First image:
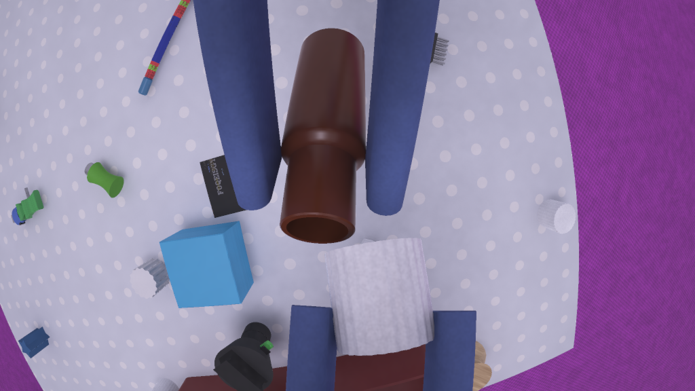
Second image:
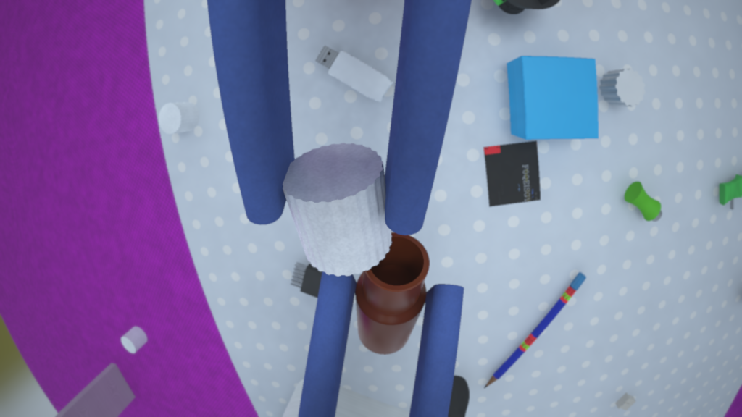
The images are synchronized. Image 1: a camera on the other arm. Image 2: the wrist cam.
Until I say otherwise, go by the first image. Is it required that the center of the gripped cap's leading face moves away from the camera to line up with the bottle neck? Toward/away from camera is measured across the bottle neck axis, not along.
No
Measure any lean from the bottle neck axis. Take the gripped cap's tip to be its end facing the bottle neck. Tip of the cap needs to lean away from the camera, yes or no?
Yes
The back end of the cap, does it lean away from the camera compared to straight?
Yes
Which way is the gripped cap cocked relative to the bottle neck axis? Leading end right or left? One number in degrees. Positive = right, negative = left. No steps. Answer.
-9
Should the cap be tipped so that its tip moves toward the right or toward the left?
Its tip should move toward the right.
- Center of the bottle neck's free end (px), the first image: (317, 230)
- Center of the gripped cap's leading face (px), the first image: (373, 248)
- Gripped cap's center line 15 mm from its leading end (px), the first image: (382, 310)
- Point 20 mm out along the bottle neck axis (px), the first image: (311, 315)
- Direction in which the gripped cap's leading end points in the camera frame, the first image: [-0.13, -0.95, 0.29]
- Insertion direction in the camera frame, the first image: [0.03, -0.86, 0.50]
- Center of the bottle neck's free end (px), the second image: (396, 260)
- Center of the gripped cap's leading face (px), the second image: (347, 241)
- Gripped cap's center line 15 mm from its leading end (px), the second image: (337, 197)
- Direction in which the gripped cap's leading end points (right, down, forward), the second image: [0.12, 0.77, 0.63]
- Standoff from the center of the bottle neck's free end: 3.3 mm
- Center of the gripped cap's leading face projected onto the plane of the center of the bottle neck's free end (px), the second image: (348, 247)
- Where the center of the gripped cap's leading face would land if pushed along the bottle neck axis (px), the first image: (372, 235)
